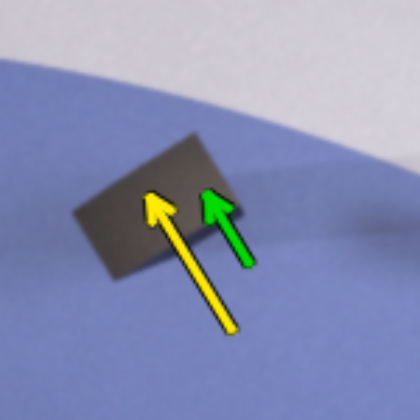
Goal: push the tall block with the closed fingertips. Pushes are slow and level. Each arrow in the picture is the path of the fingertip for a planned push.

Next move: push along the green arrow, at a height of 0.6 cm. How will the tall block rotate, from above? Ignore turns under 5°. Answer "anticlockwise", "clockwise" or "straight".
anticlockwise
